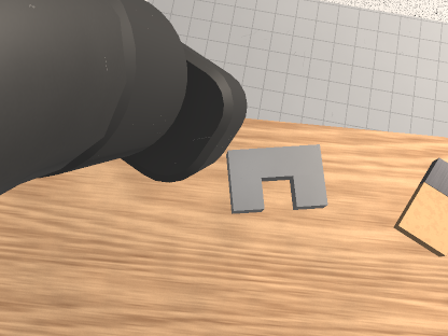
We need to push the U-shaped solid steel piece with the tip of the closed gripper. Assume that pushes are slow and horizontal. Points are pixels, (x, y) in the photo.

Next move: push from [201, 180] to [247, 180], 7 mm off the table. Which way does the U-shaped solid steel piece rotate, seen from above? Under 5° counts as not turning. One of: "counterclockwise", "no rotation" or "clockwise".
no rotation

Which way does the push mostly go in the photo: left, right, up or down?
right
